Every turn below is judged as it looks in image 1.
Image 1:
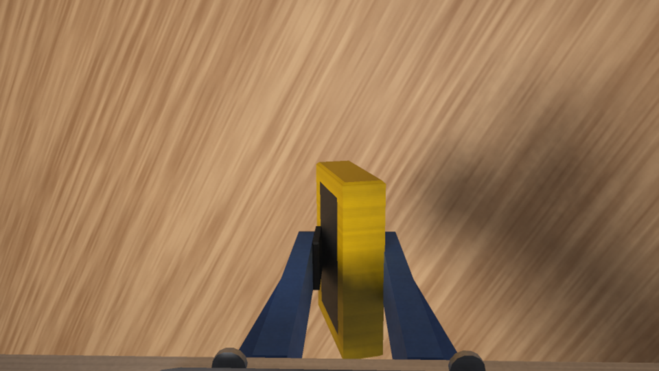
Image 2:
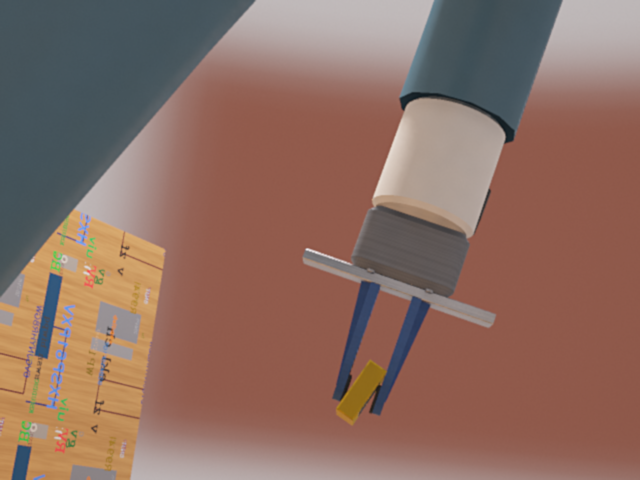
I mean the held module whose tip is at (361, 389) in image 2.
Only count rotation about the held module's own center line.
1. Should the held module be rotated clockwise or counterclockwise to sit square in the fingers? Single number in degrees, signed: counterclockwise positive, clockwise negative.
-15
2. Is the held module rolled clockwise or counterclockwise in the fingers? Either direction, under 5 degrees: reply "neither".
counterclockwise
